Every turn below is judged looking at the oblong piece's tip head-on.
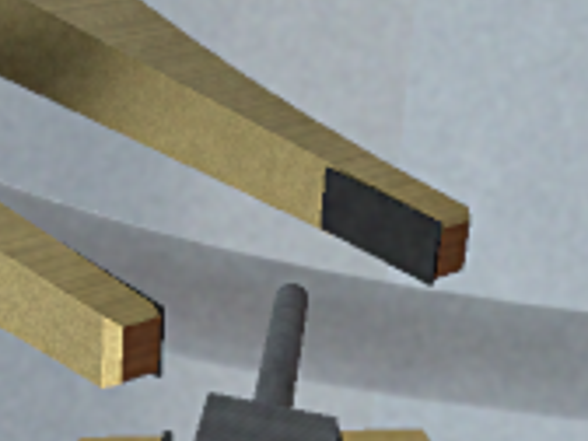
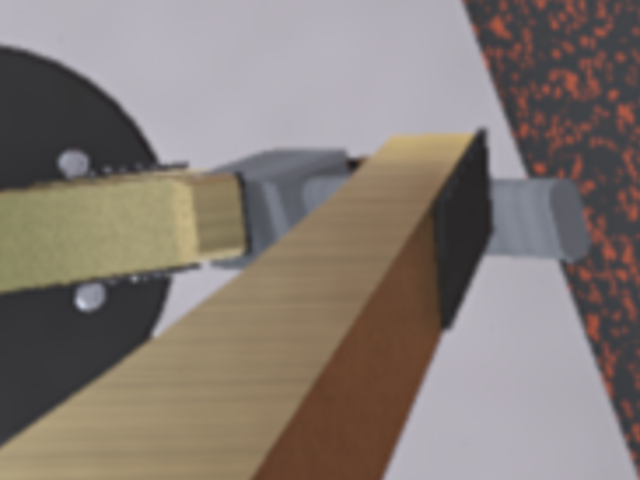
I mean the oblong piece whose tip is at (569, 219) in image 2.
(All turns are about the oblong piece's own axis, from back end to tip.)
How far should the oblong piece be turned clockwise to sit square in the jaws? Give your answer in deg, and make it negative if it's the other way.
12
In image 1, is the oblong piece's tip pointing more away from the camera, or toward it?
Away
